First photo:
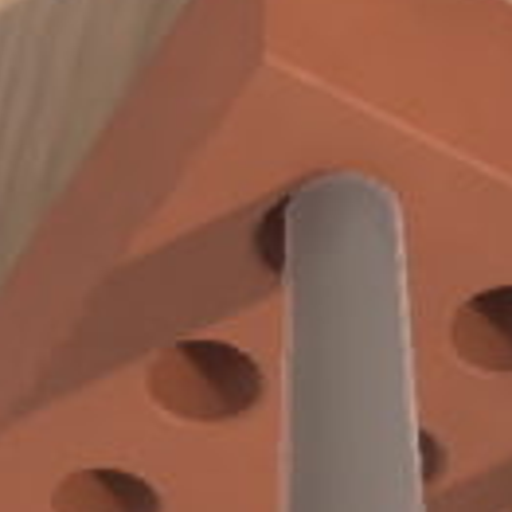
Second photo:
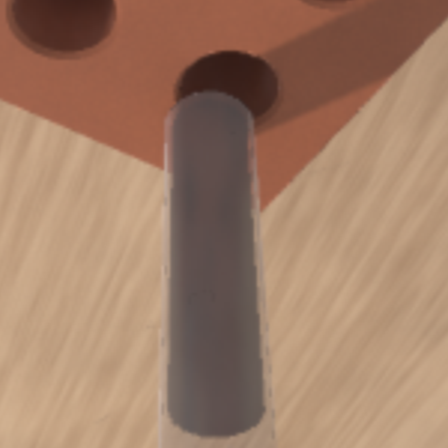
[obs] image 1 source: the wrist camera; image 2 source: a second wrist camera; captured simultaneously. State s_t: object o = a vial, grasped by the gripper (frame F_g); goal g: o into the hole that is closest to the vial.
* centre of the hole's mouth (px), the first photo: (318, 244)
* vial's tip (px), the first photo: (343, 211)
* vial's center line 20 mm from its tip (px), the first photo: (346, 329)
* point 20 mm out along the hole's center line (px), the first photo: (318, 359)
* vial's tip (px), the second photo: (209, 121)
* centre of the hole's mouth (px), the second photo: (229, 92)
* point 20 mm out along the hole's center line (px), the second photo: (233, 184)
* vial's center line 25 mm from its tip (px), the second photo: (212, 237)
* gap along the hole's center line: 0.5 mm
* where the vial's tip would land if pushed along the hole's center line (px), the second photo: (209, 119)
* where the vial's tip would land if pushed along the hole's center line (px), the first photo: (343, 209)

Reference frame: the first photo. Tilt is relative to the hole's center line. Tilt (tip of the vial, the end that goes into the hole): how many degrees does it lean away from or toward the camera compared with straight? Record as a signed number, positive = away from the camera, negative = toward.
-1.6°

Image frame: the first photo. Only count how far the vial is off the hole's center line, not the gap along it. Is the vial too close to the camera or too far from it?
Too close

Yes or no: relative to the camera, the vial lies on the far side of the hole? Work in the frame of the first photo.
No

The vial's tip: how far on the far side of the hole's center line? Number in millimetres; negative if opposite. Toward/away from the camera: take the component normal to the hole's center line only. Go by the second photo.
+5.6

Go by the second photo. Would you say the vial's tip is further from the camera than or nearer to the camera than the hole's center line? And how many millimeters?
5.6 mm further
